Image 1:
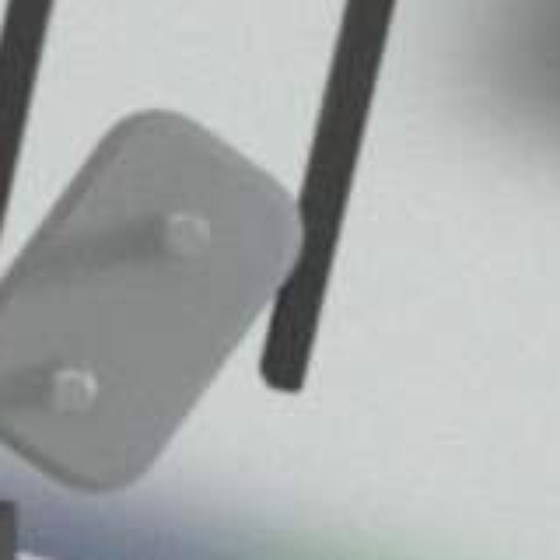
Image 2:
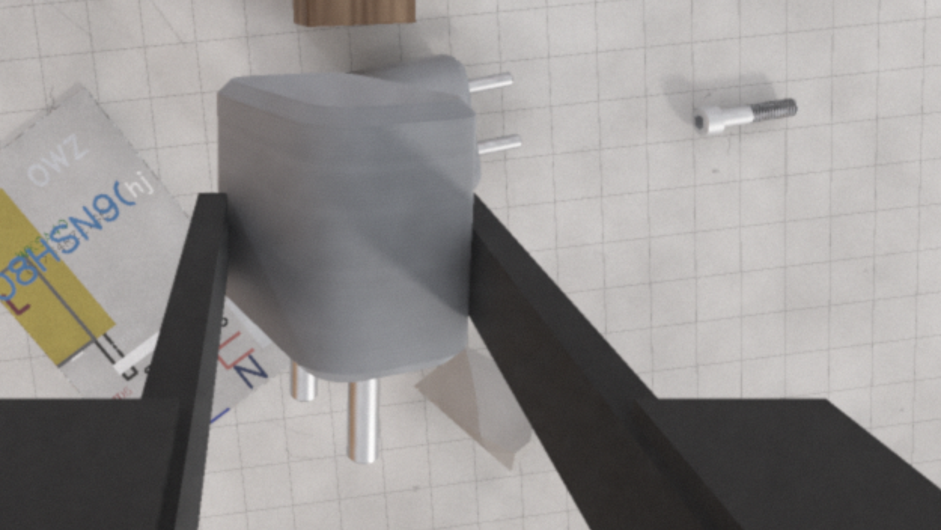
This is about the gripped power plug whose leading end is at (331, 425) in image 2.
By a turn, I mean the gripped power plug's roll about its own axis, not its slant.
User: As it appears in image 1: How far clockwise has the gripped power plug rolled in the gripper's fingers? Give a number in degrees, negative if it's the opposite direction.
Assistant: 22

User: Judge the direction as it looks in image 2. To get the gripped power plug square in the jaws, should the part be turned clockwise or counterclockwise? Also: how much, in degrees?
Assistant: 22° clockwise

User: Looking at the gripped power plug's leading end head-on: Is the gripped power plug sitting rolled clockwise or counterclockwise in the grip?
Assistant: Clockwise
